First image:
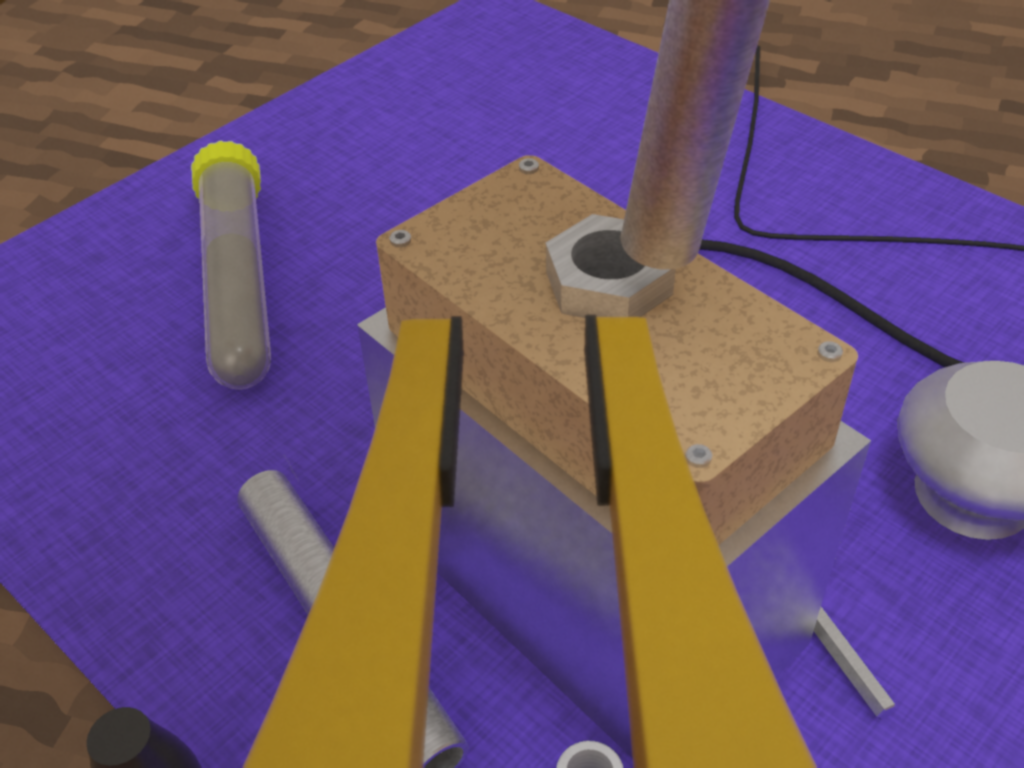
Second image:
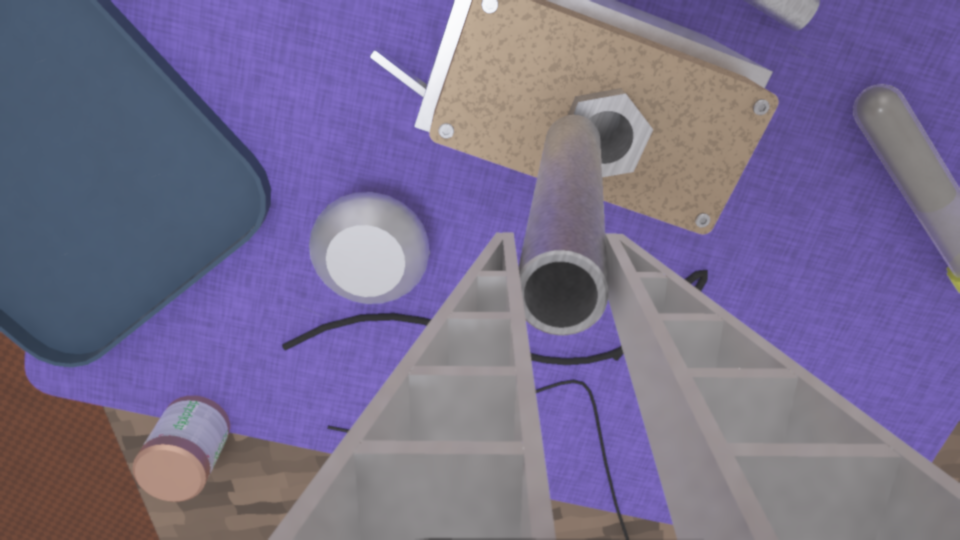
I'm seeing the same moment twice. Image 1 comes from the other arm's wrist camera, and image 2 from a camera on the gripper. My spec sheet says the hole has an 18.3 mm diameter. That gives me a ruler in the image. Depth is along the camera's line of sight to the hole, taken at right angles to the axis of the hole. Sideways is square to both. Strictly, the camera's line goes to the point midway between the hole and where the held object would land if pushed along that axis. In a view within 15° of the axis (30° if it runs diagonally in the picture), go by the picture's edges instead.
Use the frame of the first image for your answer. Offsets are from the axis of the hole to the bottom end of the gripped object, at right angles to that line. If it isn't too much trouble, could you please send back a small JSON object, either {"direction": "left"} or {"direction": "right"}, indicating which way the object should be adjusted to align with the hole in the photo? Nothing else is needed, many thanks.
{"direction": "left"}
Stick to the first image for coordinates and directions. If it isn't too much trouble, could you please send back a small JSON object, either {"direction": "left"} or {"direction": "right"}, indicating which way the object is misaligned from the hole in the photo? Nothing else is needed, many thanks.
{"direction": "right"}
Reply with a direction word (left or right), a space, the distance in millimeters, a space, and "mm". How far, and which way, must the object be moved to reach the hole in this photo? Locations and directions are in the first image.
left 11.2 mm
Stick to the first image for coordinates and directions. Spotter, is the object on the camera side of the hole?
Yes
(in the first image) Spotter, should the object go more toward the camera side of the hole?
No
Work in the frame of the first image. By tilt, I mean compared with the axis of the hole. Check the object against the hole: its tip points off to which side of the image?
Left
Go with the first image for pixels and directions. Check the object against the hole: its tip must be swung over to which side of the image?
Right
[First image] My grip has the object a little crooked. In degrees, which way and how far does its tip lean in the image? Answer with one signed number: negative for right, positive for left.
7°
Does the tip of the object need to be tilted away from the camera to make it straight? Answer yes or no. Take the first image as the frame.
no
